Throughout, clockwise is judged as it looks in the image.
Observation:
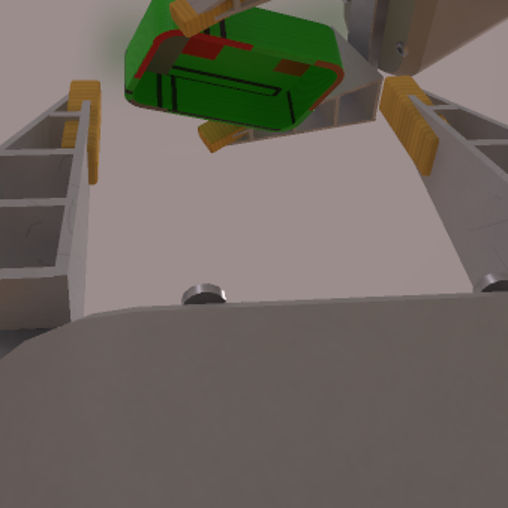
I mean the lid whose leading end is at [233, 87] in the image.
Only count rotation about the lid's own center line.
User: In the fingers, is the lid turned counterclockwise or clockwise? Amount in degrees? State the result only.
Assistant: clockwise, 30°

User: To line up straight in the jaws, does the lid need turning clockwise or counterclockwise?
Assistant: counterclockwise
